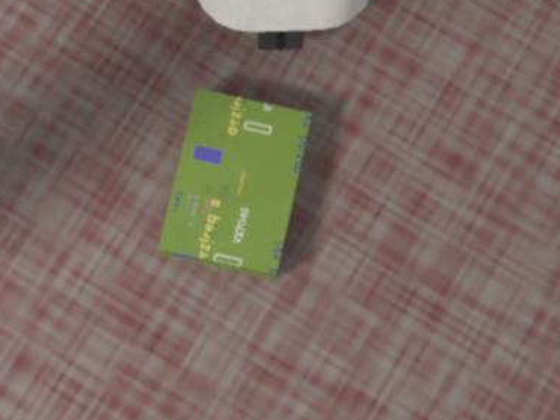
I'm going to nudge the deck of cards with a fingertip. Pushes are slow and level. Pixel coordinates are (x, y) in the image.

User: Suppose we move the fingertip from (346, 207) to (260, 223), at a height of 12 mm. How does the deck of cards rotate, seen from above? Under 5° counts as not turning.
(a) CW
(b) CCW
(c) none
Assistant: a
